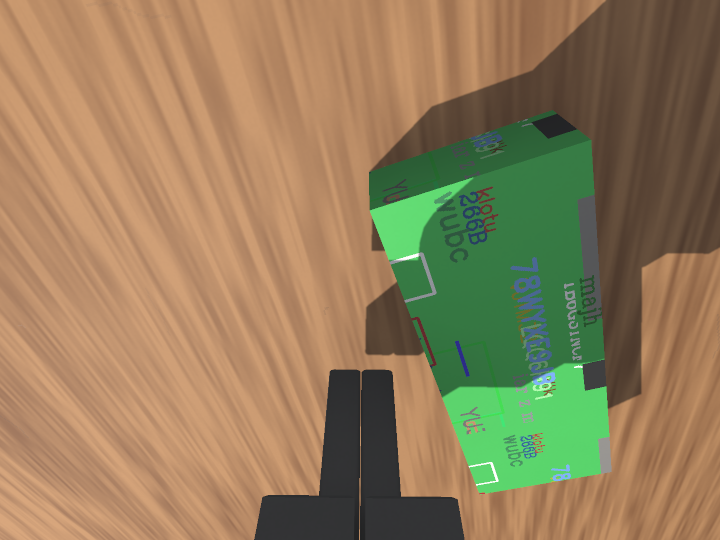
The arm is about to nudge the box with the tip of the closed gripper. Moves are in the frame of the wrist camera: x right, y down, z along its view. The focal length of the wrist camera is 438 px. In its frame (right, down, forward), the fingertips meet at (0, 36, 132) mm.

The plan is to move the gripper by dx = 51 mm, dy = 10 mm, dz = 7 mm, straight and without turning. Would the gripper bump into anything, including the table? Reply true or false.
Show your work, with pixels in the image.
Path of the gripper's tip: (360, 390) to (521, 417)
Height above the table: 14 mm to 14 mm
After 15 mm, a finger hits the box at (442, 395).
Answer: true
